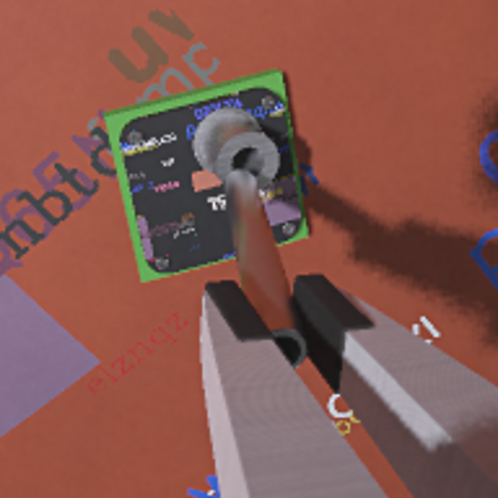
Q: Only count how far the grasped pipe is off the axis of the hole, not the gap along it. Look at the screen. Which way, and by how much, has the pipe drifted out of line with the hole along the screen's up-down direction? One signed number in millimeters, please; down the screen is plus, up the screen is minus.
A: +5.0 mm
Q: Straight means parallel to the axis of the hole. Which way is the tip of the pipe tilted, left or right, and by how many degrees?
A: Right, 10 degrees
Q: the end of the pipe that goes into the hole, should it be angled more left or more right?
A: left
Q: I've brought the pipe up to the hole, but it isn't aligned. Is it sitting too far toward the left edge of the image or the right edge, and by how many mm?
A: The left edge, 4.4 mm
